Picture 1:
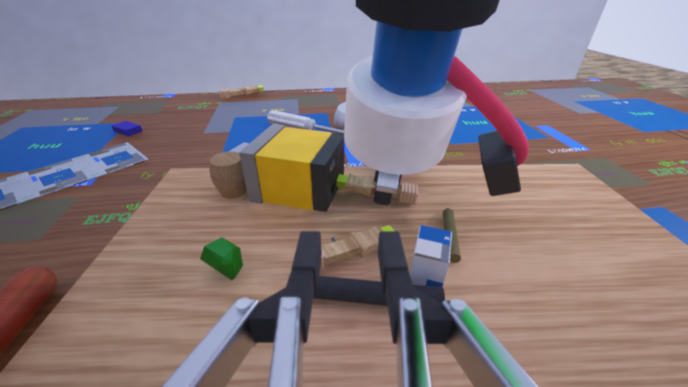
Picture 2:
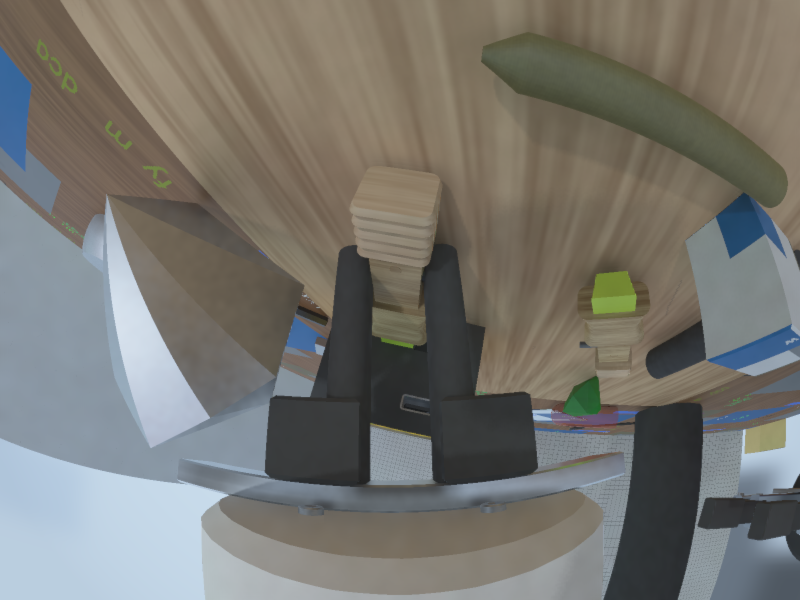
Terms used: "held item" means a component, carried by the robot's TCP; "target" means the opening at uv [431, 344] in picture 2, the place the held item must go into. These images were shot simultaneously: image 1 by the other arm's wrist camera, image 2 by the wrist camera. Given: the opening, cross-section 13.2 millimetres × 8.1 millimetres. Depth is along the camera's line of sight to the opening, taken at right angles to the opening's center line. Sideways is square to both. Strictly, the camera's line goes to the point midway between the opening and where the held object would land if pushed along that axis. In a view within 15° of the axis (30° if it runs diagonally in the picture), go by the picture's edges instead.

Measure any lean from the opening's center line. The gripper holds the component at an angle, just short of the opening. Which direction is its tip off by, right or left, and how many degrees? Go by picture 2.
Right, 5 degrees
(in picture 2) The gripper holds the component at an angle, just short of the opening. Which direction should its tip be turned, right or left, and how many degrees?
Left, 5 degrees
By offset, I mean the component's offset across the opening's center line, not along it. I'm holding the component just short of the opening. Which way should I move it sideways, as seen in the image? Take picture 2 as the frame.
Right.
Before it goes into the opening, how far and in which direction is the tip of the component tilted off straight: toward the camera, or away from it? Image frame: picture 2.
4° toward the camera
